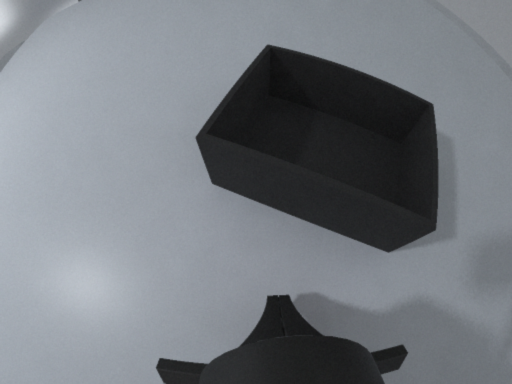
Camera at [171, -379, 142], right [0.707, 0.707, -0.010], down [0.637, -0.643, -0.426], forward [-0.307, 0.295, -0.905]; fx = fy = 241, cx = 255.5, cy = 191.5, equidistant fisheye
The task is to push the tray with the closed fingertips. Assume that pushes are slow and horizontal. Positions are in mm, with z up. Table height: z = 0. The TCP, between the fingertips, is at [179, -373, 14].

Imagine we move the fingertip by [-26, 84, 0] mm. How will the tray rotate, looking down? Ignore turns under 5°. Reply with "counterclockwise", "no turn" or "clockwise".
counterclockwise
